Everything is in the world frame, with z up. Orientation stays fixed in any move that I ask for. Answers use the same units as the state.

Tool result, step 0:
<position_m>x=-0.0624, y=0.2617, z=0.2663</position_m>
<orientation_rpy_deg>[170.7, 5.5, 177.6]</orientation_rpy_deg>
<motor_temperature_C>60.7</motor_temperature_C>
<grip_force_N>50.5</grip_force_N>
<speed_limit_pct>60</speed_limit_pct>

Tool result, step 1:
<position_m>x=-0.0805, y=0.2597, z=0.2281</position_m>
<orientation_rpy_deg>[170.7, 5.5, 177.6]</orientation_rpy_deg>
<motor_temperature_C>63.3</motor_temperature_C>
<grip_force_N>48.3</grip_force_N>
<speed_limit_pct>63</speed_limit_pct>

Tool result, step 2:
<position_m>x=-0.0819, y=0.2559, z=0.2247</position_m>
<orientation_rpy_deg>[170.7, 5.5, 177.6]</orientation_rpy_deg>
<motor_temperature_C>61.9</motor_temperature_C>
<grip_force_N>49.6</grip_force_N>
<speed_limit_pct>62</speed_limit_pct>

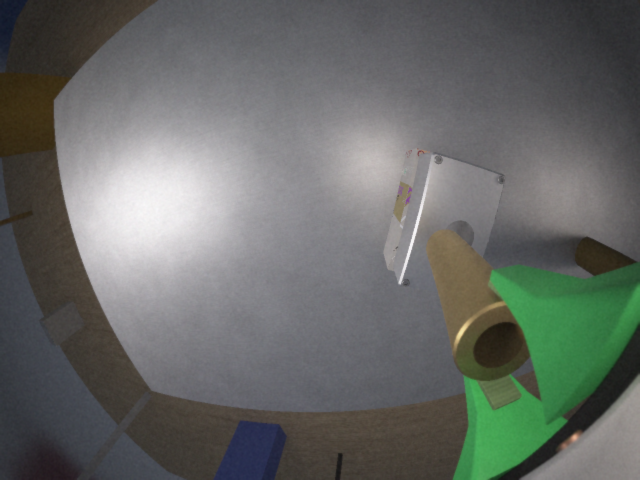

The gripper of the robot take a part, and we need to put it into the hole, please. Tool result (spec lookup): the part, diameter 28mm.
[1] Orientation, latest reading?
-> [170.7, 5.5, 177.6]
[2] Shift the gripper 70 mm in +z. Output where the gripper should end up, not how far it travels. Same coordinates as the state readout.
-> x=-0.0819, y=0.2559, z=0.2947
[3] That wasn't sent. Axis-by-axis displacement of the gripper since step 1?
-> x=-0.0014, y=-0.0038, z=-0.0034
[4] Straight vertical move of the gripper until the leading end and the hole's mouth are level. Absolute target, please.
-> x=-0.0819, y=0.2559, z=0.1993
